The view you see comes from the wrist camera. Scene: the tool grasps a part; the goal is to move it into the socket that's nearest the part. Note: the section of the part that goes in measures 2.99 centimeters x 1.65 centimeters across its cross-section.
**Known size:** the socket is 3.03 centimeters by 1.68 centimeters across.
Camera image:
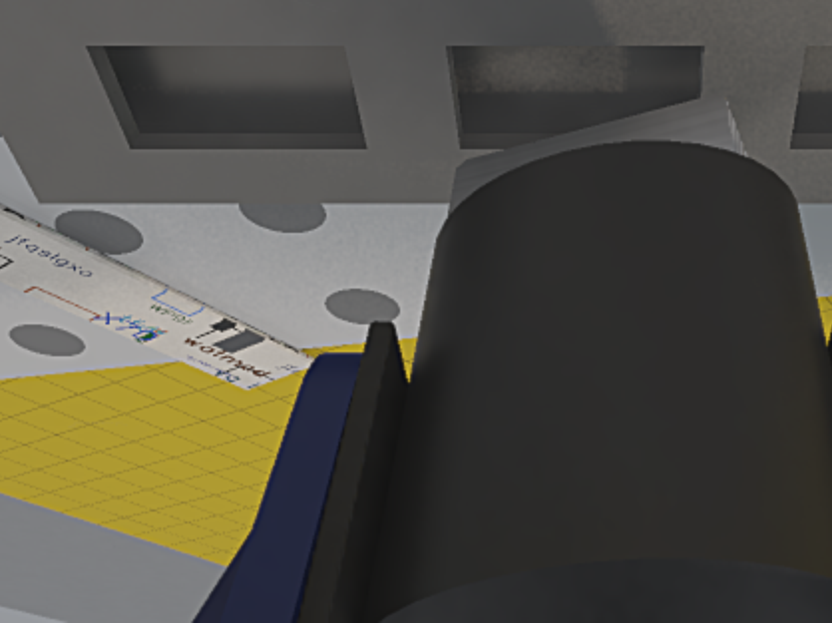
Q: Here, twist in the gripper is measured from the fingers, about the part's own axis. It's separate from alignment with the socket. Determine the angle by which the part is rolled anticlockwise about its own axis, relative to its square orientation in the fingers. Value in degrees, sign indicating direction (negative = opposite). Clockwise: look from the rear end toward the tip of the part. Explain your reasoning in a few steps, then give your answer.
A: Across its tip, its midline runs from (495, 205) to (738, 145)
Square in the fingers, that would run from (484, 176) to (742, 176)
So it's rolled about 20° anticlockwise
So: +20
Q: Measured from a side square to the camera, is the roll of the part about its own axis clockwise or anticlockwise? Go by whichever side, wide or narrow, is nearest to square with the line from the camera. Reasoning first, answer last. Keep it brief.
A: Across its tip, its midline runs from (495, 205) to (738, 145)
Square to the camera, that would run from (484, 176) to (742, 176)
So it's rolled about 20° anticlockwise
So: anticlockwise
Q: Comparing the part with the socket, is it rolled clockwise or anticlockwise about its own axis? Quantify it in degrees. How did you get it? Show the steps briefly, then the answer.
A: Across its tip, its midline runs from (495, 205) to (738, 145)
Matched to the socket, that would run from (484, 176) to (742, 176)
So it's rolled about 20° anticlockwise
So: anticlockwise, 20 degrees
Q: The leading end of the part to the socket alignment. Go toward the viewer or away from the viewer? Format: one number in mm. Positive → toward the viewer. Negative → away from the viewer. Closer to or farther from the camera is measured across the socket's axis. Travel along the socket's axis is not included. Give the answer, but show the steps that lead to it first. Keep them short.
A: Tip at (613, 176), socket at (576, 100)
Gap along the axis ≈ 13.4 mm
Pushed straight in, it lands at (613, 95)
Its miss has a component of 4.9 px toward the viewer
Scale that way ≈ 6.15 px/mm
Offset = 4.9 / 6.15 = 0.8 mm
So: -0.8
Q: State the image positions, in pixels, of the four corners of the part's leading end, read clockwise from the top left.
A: (465, 159), (718, 93), (756, 192), (522, 248)
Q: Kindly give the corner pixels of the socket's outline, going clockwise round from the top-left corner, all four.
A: (445, 46), (704, 46), (696, 149), (460, 149)
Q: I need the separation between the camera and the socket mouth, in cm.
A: 11.4 cm
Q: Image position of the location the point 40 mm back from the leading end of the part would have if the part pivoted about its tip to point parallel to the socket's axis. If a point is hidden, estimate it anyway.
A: (613, 562)
